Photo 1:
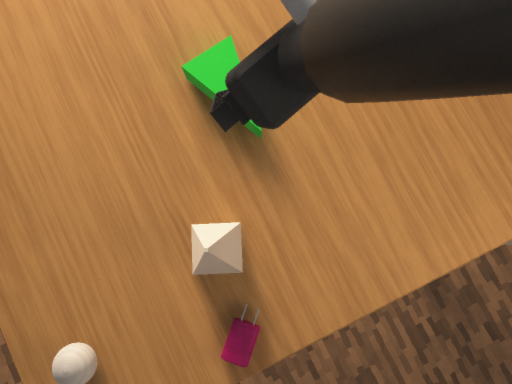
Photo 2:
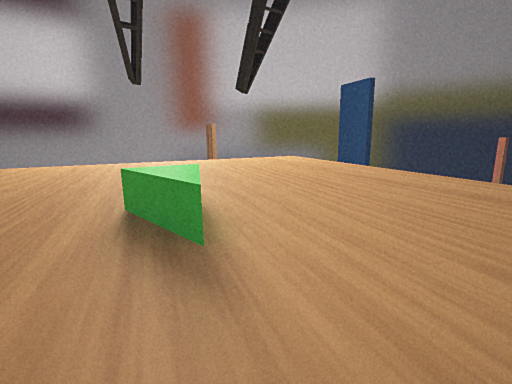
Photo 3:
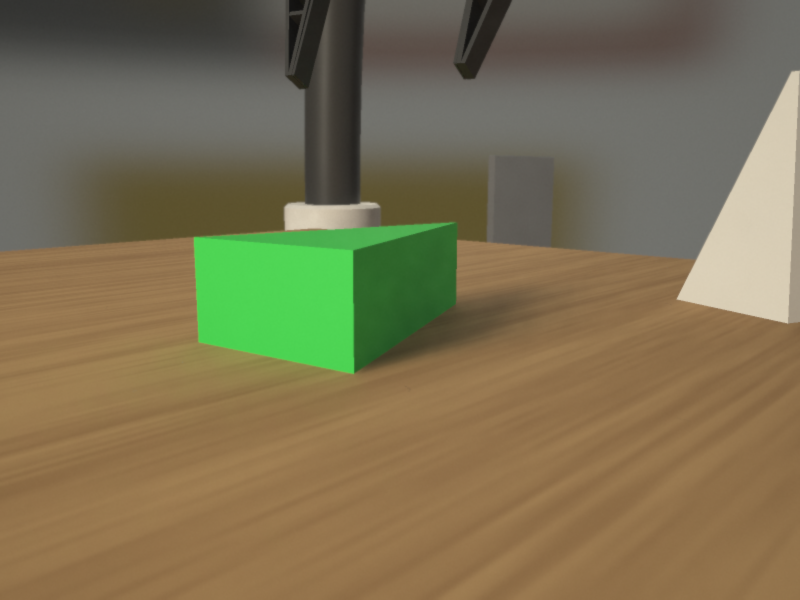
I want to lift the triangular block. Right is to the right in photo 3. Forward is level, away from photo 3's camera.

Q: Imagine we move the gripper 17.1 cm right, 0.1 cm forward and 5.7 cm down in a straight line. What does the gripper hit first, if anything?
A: The pyramid
